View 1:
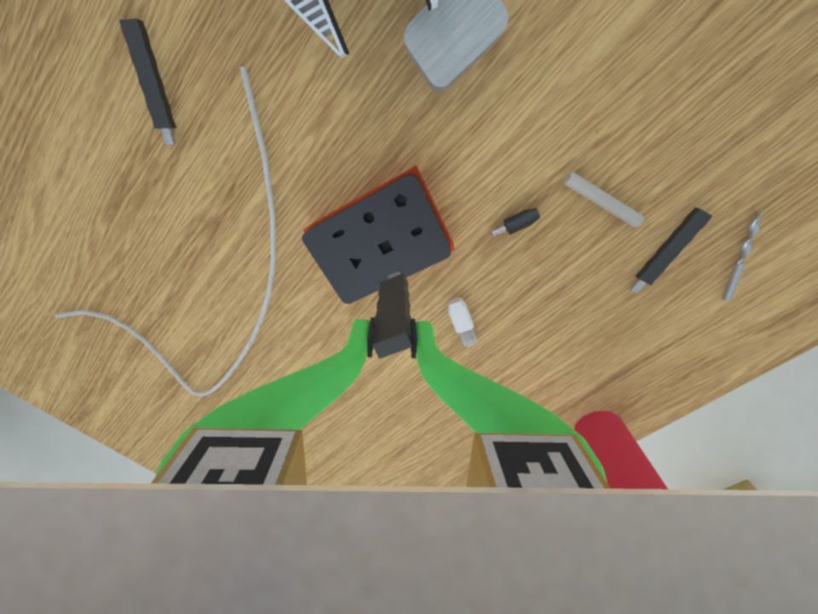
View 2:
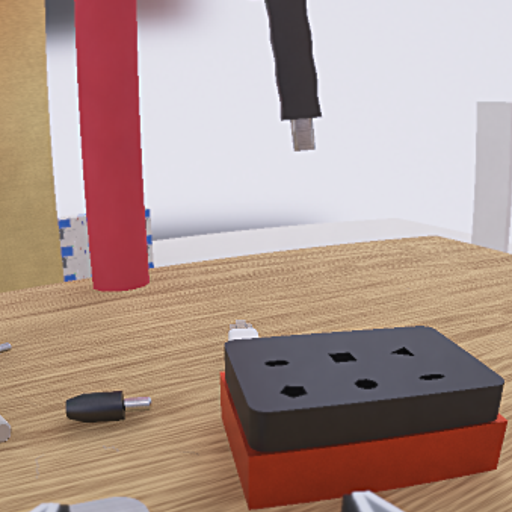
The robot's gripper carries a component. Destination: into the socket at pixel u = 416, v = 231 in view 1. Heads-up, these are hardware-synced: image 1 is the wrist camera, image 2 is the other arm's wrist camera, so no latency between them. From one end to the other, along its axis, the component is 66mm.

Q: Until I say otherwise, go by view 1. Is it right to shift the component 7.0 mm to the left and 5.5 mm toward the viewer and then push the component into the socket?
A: Not yet. That move goes the wrong way. Swing the component's back end 4 degrees to the left and 4 degrees away from the viewer, pivoting on its leading end. Roll it 6 degrees anticlockwise, as seen from its back end. Move the component 7.0 mm to the right and 5.5 mm toward the viewer. Then push it straight in.
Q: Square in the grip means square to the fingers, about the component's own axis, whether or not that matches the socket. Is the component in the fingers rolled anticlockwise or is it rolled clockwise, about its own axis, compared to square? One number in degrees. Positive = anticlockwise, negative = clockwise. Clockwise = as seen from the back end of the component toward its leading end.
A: 25
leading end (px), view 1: (394,276)
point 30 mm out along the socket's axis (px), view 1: (414,245)
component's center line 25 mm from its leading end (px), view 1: (393,296)
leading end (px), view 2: (304,150)
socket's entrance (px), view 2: (276,363)
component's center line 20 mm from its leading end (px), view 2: (297,84)
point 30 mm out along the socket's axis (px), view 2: (277,272)
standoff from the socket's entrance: 67.2 mm
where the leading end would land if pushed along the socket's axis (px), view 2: (303,360)
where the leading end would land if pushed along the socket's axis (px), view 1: (404,238)
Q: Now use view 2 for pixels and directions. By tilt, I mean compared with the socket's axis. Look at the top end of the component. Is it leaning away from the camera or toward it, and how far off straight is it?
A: Toward the camera, 2 degrees
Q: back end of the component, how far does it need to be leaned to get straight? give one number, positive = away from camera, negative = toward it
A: +2°
